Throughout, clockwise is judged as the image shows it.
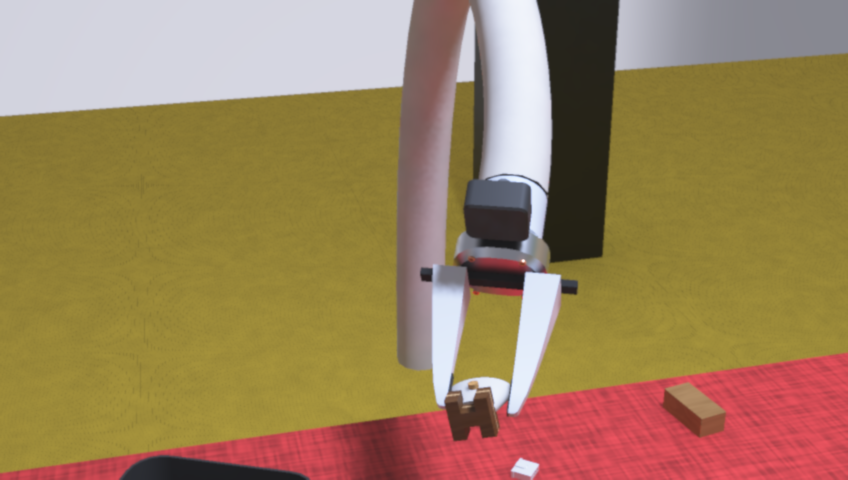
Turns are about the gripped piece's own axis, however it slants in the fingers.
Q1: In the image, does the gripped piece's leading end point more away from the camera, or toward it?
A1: toward
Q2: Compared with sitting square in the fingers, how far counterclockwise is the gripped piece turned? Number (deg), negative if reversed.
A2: 14
